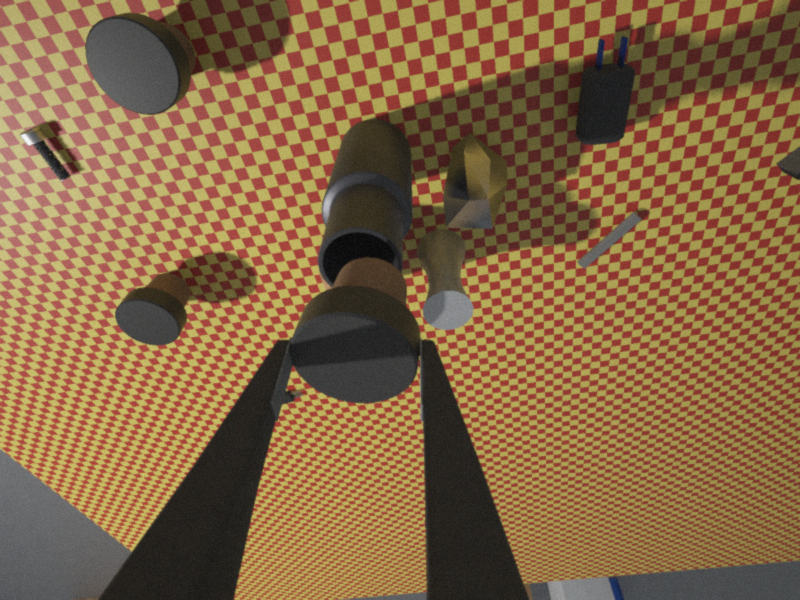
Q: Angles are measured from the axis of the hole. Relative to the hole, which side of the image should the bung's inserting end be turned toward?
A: Left
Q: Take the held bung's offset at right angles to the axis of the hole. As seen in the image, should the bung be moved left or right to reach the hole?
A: Left
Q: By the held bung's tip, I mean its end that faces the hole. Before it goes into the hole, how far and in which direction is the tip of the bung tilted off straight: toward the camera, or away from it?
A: 2° toward the camera
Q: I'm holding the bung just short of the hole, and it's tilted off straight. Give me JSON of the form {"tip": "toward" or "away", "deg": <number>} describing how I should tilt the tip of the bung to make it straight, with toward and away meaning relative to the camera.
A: {"tip": "away", "deg": 2}
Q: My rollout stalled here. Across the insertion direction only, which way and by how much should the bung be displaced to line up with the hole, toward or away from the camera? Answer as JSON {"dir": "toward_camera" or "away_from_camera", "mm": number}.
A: {"dir": "toward_camera", "mm": 1.2}
